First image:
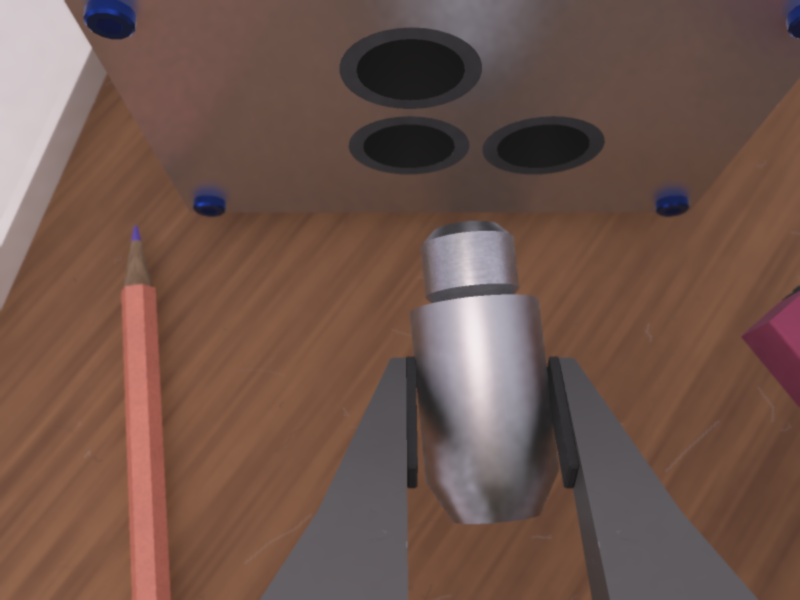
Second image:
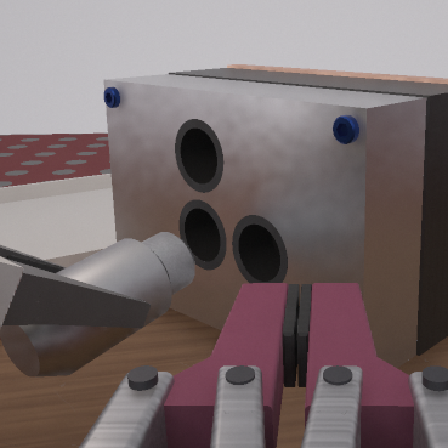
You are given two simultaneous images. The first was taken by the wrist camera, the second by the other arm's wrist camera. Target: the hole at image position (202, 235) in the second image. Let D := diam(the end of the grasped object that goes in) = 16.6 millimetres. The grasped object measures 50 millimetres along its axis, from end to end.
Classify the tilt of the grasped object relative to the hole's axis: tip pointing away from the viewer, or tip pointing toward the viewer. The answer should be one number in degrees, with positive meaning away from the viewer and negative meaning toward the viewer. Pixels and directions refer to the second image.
2

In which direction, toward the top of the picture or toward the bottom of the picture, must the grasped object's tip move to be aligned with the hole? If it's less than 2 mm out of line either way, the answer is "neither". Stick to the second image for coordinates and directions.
Up

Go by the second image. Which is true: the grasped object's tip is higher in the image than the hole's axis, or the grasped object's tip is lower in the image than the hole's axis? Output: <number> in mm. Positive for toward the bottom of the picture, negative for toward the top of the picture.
4

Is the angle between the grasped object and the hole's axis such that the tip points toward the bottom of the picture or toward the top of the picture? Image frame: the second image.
Up

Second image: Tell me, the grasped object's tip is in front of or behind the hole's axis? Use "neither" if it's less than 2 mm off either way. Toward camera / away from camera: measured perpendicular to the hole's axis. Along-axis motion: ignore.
In front

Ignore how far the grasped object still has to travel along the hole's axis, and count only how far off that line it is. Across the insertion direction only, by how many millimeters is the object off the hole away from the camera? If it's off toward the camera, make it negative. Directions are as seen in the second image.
-9 mm
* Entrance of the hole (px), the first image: [409, 147]
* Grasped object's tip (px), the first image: [465, 229]
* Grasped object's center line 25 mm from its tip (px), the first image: [480, 369]
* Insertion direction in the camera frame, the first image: [0.00, -0.95, 0.30]
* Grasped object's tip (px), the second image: [179, 255]
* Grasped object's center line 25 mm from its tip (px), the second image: [108, 296]
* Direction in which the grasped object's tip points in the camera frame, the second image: [0.58, -0.34, 0.74]
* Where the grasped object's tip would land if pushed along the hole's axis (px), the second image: [223, 240]
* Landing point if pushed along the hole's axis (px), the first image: [463, 146]

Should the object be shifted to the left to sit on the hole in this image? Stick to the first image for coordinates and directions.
Yes

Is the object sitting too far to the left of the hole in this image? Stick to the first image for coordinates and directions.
No
